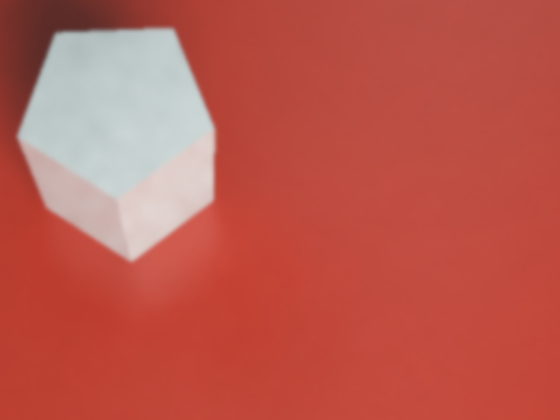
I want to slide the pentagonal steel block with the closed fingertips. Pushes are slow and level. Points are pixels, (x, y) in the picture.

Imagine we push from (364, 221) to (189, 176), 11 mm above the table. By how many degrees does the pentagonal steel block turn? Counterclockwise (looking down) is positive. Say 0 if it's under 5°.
0
